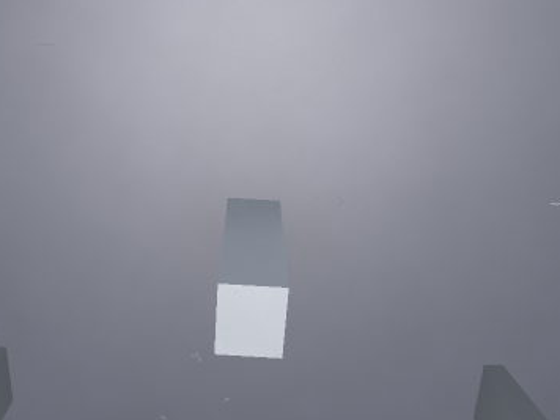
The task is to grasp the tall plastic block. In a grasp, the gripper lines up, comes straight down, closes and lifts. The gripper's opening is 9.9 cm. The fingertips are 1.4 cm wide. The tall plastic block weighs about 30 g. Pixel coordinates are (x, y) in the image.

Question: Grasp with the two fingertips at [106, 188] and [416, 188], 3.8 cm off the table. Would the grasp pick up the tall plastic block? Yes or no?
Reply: No
